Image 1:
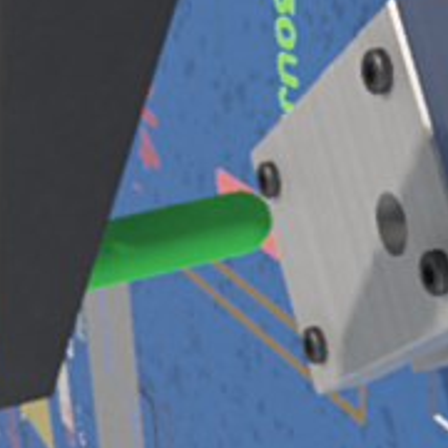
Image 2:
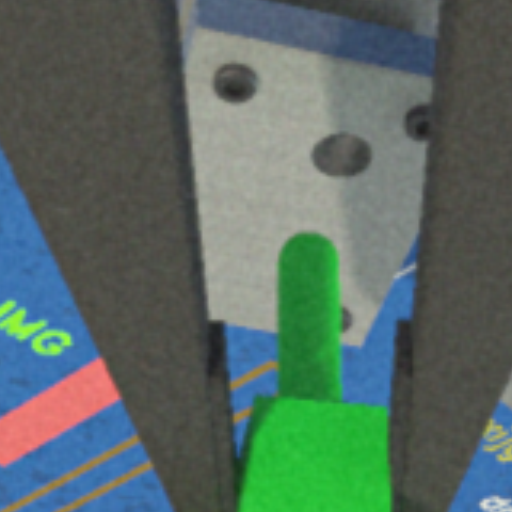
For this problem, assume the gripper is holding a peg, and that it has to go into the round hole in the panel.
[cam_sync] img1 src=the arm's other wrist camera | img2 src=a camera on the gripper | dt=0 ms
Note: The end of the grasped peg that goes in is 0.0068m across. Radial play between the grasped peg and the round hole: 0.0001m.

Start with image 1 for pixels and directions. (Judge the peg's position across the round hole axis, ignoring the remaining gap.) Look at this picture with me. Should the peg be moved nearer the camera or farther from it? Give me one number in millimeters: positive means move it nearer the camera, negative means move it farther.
+1.5 mm
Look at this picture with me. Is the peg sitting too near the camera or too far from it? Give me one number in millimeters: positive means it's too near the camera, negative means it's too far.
-1.5 mm
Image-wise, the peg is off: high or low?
High
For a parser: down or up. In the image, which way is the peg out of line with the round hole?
up
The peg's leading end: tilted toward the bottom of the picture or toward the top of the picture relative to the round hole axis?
up
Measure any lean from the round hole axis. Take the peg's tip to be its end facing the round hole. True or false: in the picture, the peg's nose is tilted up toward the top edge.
True
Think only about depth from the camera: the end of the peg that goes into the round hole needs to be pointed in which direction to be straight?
Away from the camera
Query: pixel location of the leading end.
(269, 214)
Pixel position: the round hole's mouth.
(391, 224)
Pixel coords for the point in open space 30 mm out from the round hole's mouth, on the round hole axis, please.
(122, 280)
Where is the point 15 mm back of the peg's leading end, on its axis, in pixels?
(133, 246)
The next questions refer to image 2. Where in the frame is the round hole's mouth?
(341, 156)
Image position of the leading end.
(308, 238)
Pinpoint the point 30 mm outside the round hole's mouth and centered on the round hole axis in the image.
(346, 368)
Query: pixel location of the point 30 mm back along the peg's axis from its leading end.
(309, 477)
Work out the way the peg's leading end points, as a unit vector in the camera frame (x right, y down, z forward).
[0.00, -0.90, 0.43]
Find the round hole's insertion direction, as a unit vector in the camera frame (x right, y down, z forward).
[0.00, -0.87, 0.49]
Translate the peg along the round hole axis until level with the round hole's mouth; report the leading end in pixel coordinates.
(307, 154)
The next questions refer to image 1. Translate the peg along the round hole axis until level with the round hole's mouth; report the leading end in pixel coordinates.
(378, 192)
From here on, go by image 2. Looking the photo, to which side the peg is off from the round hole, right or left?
Left
